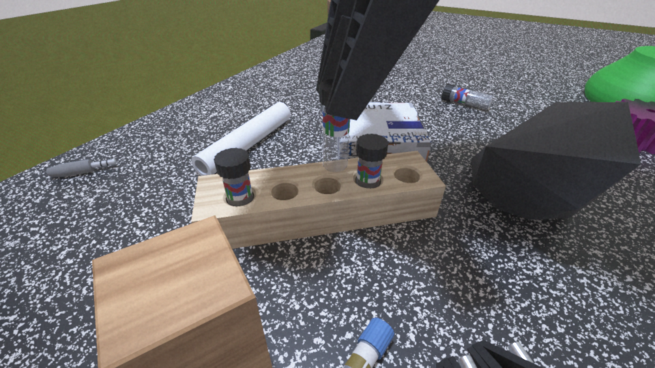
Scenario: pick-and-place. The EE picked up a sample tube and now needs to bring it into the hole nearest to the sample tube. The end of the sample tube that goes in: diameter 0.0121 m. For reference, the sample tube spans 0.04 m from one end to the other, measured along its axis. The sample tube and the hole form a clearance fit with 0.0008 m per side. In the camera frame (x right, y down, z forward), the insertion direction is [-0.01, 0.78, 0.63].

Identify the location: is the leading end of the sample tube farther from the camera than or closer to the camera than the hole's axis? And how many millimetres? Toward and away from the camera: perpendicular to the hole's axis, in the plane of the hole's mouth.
0.6 mm farther
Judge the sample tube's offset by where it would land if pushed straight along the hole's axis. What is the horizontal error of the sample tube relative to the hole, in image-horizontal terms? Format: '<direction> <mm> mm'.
right 3.6 mm
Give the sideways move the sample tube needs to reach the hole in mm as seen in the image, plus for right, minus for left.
-3.6 mm
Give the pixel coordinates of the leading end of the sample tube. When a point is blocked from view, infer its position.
[335, 165]
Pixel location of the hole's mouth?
[327, 184]
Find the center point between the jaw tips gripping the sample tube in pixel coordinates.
[335, 104]
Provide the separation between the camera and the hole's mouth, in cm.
16.3 cm
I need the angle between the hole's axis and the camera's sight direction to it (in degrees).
51
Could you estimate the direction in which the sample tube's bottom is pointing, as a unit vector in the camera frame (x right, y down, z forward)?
[-0.01, 0.78, 0.63]
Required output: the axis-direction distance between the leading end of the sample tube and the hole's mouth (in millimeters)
11.4
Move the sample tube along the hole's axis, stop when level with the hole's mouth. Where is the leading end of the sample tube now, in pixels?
[334, 183]
